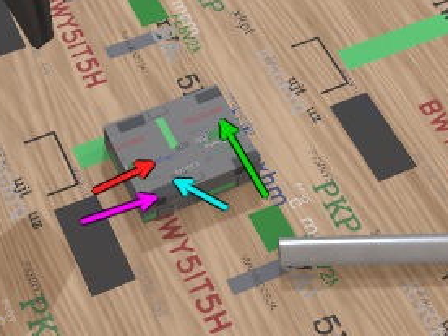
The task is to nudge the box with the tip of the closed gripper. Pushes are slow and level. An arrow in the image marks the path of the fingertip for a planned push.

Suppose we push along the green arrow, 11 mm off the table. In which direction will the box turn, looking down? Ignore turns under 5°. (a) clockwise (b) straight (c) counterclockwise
c
